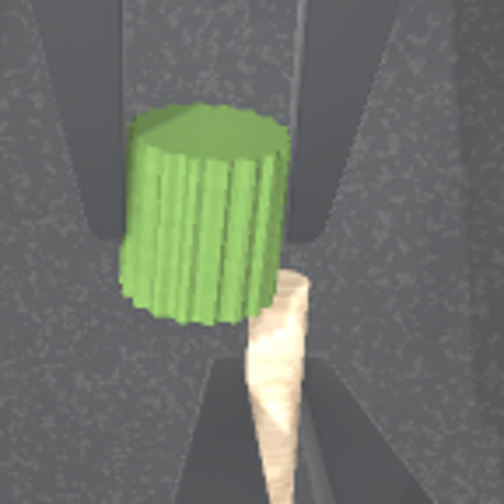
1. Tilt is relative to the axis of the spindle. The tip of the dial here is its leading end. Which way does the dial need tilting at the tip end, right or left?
Right

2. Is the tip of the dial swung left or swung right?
It's swung left.

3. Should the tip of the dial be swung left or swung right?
It should be swung right.

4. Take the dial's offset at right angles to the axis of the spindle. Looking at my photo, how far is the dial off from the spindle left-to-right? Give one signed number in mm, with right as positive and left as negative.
-8.2 mm

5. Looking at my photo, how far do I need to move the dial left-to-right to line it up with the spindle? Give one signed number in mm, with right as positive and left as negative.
+8.2 mm

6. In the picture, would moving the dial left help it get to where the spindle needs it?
No

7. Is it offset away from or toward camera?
Toward
